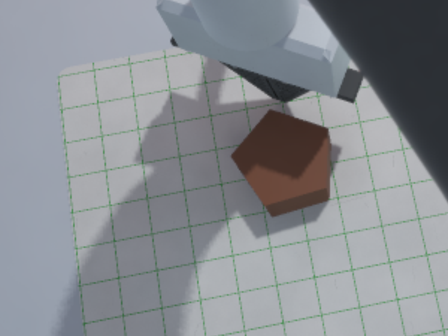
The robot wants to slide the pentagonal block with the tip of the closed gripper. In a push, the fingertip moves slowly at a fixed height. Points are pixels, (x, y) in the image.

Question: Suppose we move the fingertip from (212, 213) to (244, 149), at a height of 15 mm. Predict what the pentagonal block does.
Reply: It slides, and turns clockwise by about 30° (seen from above).
